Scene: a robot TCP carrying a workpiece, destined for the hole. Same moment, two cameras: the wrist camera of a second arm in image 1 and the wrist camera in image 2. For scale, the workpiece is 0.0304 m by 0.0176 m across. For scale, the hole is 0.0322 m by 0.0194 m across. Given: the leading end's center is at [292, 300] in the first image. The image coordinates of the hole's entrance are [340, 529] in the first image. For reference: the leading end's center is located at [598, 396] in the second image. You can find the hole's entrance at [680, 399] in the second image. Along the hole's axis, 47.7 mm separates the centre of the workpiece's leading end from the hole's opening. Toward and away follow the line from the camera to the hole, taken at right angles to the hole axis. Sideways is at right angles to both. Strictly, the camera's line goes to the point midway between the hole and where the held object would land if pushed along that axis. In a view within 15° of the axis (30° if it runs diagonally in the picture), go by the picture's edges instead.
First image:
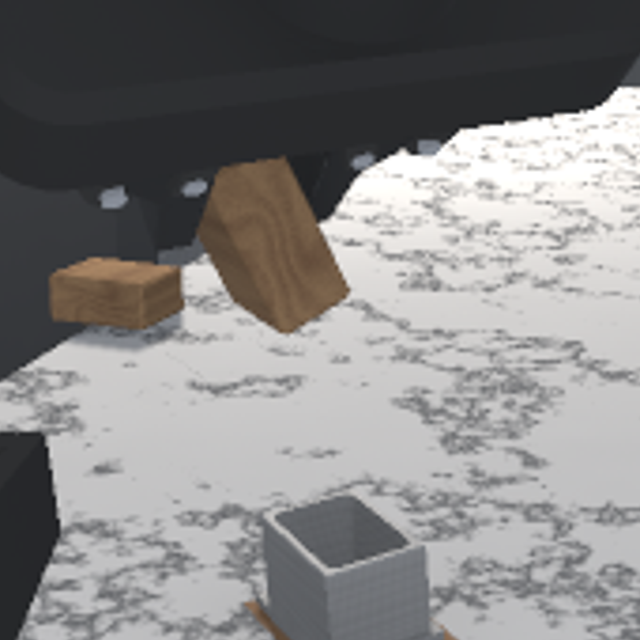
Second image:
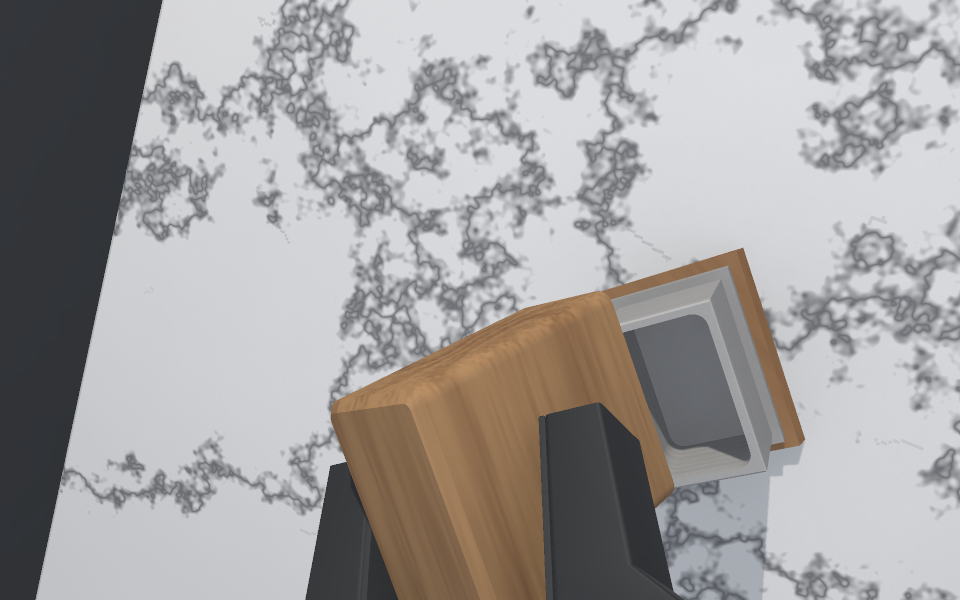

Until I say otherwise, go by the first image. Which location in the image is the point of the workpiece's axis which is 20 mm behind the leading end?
[252, 222]

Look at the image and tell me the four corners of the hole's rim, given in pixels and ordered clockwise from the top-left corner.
[270, 515], [350, 492], [414, 544], [329, 570]

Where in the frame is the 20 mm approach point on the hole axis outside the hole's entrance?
[333, 443]

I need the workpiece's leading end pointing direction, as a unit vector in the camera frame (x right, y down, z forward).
[0.33, 0.82, 0.46]

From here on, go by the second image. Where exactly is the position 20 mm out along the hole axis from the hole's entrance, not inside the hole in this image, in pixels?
[663, 436]

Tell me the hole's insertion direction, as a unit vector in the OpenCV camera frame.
[0.37, -0.21, 0.91]

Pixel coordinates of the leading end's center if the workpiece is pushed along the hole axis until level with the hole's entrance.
[656, 318]

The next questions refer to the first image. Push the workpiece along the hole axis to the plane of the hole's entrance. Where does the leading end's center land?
[311, 501]

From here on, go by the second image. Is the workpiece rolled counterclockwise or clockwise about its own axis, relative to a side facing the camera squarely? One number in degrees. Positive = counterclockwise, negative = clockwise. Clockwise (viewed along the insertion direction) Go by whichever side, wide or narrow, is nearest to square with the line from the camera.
-21

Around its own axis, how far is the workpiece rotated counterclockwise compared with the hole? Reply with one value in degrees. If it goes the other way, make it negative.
0

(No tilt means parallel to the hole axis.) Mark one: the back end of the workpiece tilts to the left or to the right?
left

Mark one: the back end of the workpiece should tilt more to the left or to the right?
right

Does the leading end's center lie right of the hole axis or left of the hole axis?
Left

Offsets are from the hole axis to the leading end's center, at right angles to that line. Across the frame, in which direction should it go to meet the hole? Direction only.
right

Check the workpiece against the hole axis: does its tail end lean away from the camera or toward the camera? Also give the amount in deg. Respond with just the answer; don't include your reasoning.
16° away

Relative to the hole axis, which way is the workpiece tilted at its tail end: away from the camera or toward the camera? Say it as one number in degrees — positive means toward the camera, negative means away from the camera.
-16

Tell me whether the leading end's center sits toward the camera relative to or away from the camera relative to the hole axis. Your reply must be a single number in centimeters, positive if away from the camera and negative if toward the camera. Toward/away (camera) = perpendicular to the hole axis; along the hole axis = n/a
-1.21

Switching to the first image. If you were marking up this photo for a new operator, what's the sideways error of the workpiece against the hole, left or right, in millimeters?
Left, 5.8 mm

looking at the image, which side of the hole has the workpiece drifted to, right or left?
left
